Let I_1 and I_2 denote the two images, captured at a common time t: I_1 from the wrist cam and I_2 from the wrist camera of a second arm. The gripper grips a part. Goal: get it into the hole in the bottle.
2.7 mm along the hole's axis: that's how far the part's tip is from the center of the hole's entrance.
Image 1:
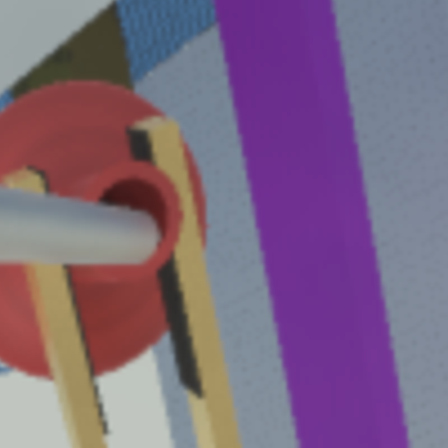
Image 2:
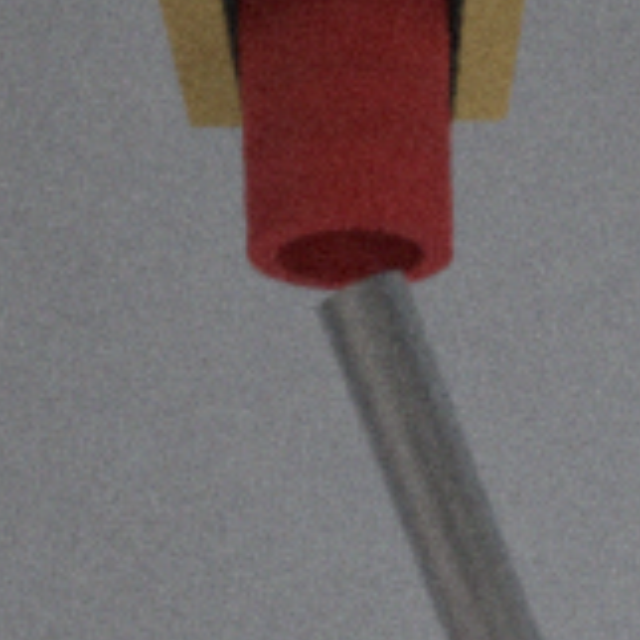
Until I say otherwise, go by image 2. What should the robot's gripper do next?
Tilt the part's back end 20.4° left and 6.4° towards the camera, pivoting on its tip. Move the part 2 mm away from the camera. Then guide it straight in.
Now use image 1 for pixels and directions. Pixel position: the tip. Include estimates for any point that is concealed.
(134,238)
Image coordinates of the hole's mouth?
(130,221)
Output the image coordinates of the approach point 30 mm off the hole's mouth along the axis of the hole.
(183,206)
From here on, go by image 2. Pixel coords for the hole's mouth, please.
(350,257)
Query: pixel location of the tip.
(360,291)
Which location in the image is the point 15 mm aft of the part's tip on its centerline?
(450,525)
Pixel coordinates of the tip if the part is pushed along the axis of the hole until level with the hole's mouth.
(358,246)
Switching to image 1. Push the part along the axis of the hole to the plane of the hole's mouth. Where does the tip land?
(130,239)
